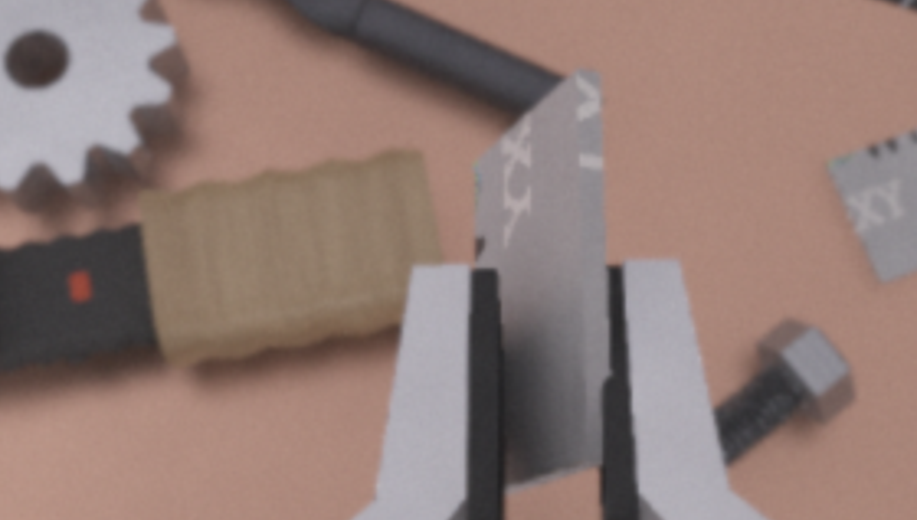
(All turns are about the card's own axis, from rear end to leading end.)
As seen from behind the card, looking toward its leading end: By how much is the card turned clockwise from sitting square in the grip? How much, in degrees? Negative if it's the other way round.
23
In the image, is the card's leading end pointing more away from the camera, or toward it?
Away
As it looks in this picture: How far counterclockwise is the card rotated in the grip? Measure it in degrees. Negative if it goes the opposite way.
-23
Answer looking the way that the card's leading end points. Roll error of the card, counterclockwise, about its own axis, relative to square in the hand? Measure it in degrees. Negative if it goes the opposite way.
-23
